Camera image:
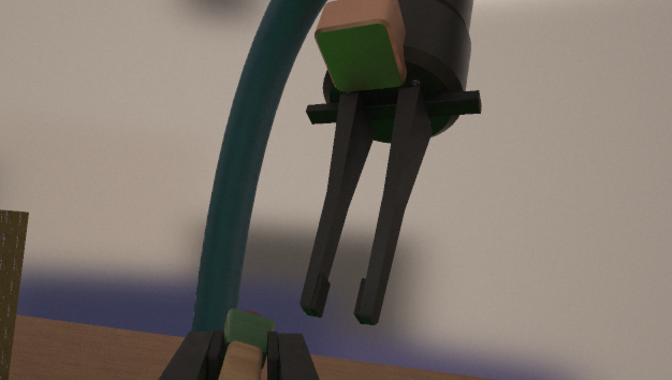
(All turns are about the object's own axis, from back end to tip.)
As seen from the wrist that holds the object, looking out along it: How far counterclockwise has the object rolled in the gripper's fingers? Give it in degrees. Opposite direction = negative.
-15.0
